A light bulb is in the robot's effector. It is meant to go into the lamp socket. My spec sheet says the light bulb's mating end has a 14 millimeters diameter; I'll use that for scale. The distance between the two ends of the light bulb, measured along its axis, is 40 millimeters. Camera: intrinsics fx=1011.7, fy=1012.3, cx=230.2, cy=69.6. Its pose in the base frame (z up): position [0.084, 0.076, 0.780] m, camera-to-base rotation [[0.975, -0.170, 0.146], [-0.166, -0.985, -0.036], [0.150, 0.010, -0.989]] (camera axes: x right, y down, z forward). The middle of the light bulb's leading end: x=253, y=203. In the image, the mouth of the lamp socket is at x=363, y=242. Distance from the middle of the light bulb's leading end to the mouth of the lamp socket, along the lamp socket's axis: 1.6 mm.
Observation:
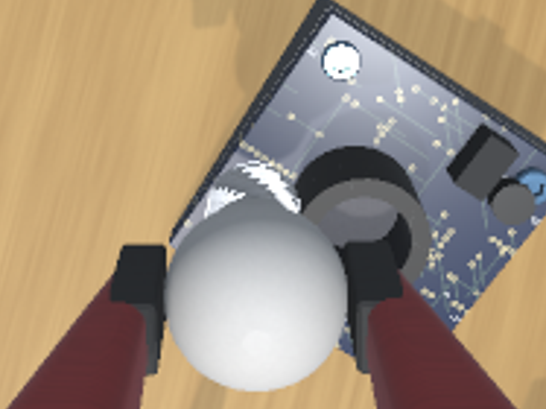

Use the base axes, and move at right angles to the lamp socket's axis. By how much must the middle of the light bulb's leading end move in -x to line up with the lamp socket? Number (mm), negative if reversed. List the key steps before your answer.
Move right ≈ 15.6 mm, along [0.98, -0.02, 0.20]
Move away from the camera ≈ 9.5 mm, along [0.02, -0.98, -0.22]
x: 15.6 × 0.98 + 9.5 × 0.02 = 15.5 mm
So: -15.5
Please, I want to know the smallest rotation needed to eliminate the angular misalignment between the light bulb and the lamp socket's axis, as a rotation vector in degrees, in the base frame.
[0, 0, 0]
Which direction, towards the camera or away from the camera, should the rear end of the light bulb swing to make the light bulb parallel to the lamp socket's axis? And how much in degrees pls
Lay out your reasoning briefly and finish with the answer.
If it were straight, the light bulb would be seen about 23° from end-on
It's seen about 23° from end-on
Its rear end leans 23 - 23 = 0°
So: 0°
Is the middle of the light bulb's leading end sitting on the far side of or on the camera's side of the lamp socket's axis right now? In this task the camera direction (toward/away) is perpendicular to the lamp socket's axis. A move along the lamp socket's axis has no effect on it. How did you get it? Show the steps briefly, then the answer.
Leading end at x=253, y=203, lamp socket at x=363, y=242
Gap along the axis ≈ 1.6 mm
Pushed straight in, it lands at x=253, y=199
Its miss has a component of 57.6 px towards the camera
Scale that way ≈ 6.08 px/mm
Offset = 57.6 / 6.08 = 9.5 mm
So: Camera's side
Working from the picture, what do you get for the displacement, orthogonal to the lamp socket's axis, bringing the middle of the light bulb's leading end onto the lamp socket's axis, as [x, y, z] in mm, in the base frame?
[15.5, -9.6, 1.0]
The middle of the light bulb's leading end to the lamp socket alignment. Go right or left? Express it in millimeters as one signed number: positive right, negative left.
15.6
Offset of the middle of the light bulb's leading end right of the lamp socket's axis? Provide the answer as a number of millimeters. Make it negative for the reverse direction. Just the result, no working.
-15.6
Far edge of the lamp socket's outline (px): x=368, y=286
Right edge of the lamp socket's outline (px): x=411, y=236
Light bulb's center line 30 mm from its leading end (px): x=255, y=300
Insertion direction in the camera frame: [0.02, -0.26, 0.97]
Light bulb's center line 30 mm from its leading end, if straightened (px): x=255, y=299
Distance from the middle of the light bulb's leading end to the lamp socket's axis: 18.2 mm
